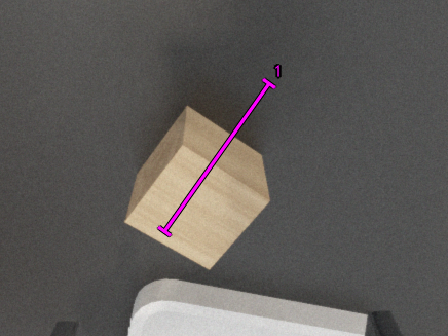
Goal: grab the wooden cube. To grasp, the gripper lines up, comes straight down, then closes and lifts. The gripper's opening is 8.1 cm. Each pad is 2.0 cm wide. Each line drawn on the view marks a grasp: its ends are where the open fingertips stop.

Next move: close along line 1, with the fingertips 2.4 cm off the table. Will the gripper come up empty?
No
